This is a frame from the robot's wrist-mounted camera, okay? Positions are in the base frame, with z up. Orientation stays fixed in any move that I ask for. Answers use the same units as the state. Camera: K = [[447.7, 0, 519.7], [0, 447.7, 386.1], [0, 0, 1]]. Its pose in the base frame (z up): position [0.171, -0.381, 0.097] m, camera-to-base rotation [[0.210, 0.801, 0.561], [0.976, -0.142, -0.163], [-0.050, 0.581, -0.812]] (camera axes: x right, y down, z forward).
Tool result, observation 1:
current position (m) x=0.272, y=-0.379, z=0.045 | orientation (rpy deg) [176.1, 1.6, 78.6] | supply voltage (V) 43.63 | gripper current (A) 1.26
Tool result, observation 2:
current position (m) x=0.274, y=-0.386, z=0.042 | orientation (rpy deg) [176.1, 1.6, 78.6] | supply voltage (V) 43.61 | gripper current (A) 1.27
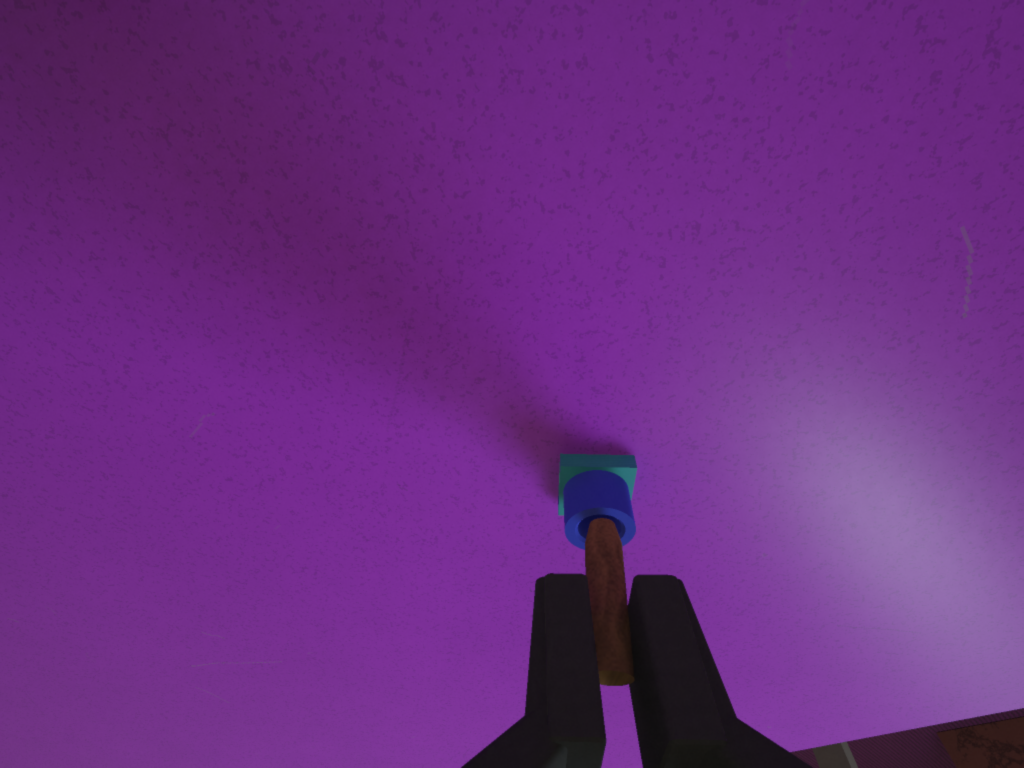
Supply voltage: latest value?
43.61 V

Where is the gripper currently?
x=0.274, y=-0.386, z=0.042

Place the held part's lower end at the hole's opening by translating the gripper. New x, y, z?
x=0.279, y=-0.387, z=0.040

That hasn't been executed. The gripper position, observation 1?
x=0.272, y=-0.379, z=0.045

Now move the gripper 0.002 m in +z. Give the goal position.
x=0.274, y=-0.386, z=0.044
